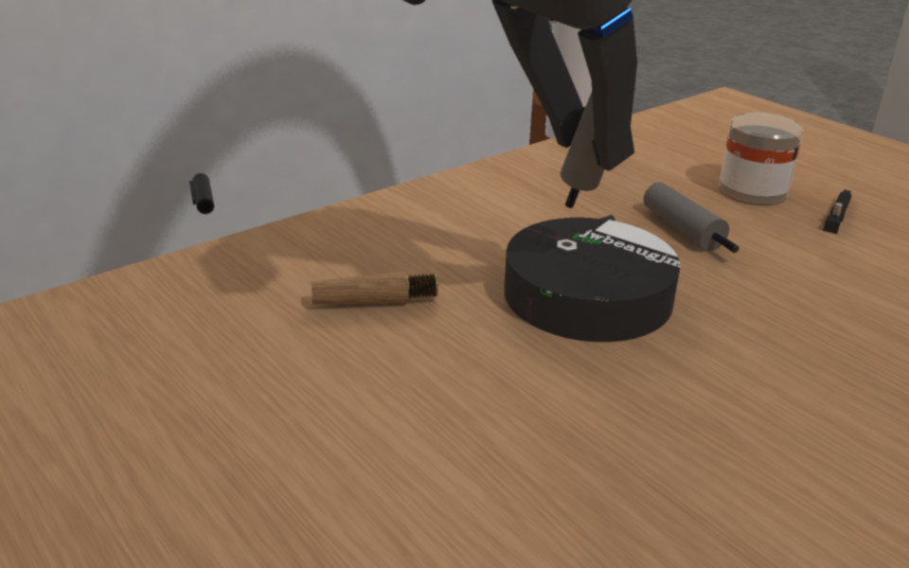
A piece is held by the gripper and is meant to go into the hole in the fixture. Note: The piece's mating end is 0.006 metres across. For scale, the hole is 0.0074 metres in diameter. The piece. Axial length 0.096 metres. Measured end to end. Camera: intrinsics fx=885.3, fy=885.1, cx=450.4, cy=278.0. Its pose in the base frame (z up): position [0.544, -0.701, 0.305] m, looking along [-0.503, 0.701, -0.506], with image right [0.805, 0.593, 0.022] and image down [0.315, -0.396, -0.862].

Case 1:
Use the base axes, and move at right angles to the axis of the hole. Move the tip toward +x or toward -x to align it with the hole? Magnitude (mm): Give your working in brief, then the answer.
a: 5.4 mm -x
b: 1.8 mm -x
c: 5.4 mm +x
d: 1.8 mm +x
Move to the right ≈ 1.0 mm, along [0.89, 0.46, 0.00]
Move further from the camera ≈ -1.9 mm, along [-0.46, 0.89, 0.00]
x: 1.0 × 0.89 + -1.9 × -0.46 = 1.8 mm
Final answer: d
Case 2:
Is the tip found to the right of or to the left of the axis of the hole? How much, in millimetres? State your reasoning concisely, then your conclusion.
Tip at x=569, y=205, hole at x=566, y=244
Gap along the axis ≈ 27.3 mm
Pushed straight in, it lands at x=565, y=242
Its miss has a component of 1.5 px to the left
Scale that way ≈ 1.53 px/mm
Offset = 1.5 / 1.53 = 1.0 mm
Final answer: Left, 1.0 mm
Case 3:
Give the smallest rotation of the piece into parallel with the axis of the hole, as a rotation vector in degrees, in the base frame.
[-6, -17, 0]
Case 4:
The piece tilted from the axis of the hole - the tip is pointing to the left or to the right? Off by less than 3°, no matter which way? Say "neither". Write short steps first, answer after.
Tip at x=569, y=205
30 mm back along its center line: x=583, y=169
If it were straight, that would be at x=573, y=162
The difference has a component of 10.3 px to the right
At about 1.62 px/mm, that's 10.3 / 1.62 = 6.4 mm
Its top leans asin(6.4 / 30) = 12° that way, so its tip points to the left
Final answer: Left
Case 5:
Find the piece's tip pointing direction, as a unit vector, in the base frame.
[-0.29, 0.10, -0.95]
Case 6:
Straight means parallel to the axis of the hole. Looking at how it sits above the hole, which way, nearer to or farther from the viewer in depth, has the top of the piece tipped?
Toward the viewer
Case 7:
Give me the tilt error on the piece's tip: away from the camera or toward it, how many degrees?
Away from the camera, 13°
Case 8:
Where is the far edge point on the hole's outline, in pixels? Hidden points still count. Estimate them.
x=567, y=241
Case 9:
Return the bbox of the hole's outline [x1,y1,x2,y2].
[561, 241, 572, 246]
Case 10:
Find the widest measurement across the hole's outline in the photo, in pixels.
11 px
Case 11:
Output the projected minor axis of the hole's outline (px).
5 px
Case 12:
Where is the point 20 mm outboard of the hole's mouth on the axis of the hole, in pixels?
x=569, y=216
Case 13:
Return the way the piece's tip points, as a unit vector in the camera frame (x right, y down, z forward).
[-0.20, 0.69, 0.69]
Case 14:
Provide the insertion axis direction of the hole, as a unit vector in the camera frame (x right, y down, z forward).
[-0.02, 0.86, 0.51]
